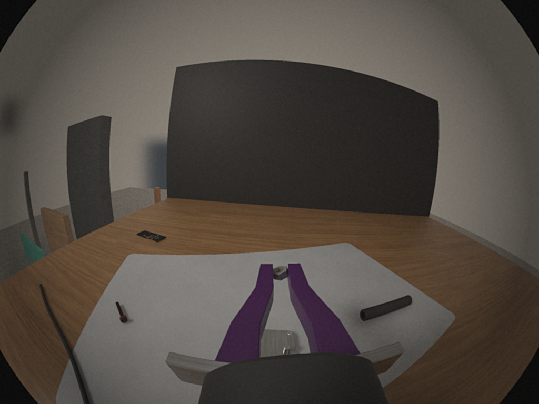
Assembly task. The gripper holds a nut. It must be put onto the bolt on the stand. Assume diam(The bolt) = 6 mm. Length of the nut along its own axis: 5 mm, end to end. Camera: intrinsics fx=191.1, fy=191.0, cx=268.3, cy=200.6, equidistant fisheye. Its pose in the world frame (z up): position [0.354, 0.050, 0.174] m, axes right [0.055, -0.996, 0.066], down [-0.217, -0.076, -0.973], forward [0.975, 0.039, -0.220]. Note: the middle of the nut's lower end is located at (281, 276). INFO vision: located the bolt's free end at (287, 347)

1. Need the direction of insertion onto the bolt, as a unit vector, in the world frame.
[0.00, 0.00, -1.00]
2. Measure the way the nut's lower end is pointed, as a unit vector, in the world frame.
[-0.01, -0.37, -0.93]
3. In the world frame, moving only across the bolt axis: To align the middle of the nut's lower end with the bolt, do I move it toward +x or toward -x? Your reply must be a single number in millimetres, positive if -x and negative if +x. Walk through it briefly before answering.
Move to the right ≈ 14.1 mm, along [-0.14, -0.99, 0.00]
Move further from the camera ≈ 0.8 mm, along [0.99, -0.14, 0.00]
x: 14.1 × -0.14 + 0.8 × 0.99 = -1.2 mm
So: 1.2
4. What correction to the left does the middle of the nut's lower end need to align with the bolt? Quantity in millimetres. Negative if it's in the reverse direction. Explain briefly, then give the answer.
Lower end at (281, 276), bolt at (287, 347)
Gap along the axis ≈ 82.8 mm
Pushed straight on, it lands at (272, 345)
Its miss has a component of 15.5 px to the left
Scale that way ≈ 1.1 px/mm
Offset = 15.5 / 1.1 = 14.1 mm
So: -14.1
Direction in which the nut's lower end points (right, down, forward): [0.30, 0.94, 0.18]
